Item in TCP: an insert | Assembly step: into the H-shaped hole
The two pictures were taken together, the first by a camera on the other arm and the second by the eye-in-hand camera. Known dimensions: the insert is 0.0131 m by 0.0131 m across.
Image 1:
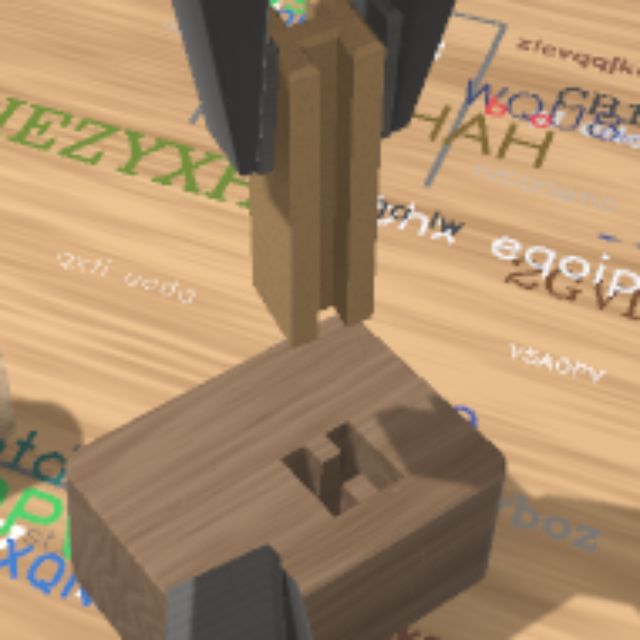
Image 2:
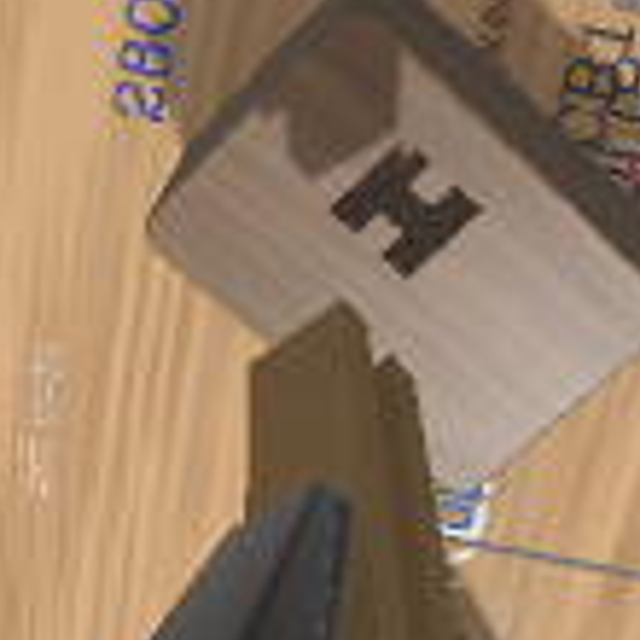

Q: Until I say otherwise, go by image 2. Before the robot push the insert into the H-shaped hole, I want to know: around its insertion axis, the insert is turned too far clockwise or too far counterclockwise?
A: Too far clockwise

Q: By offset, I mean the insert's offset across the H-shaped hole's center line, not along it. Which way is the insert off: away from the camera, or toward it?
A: away

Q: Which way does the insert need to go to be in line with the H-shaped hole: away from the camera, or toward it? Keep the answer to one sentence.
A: It needs to go toward the camera.

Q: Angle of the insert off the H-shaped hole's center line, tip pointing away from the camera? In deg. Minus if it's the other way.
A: 0

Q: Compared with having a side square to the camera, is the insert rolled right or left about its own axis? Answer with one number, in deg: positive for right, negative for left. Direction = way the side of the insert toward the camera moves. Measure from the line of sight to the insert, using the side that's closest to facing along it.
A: -33

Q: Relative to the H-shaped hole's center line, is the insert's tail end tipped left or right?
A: Right

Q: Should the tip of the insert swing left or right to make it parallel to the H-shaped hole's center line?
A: Right

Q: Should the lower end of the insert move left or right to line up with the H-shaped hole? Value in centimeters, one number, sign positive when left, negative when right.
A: -0.51
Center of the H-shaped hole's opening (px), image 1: (341, 467)
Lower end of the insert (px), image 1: (312, 304)
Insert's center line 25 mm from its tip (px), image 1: (312, 195)
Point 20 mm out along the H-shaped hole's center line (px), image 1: (350, 381)
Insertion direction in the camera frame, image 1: [0.02, 0.75, 0.66]
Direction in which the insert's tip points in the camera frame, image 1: [0.08, 0.66, 0.75]
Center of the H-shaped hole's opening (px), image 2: (405, 209)
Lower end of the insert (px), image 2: (331, 368)
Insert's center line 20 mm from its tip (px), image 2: (339, 471)
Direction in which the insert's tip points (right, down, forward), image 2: [-0.12, -0.56, 0.82]
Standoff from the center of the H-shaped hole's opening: 2.85 cm
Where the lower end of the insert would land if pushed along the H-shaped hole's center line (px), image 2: (354, 259)
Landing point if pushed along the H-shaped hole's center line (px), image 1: (303, 429)

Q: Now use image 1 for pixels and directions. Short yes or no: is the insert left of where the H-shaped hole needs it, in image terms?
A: Yes
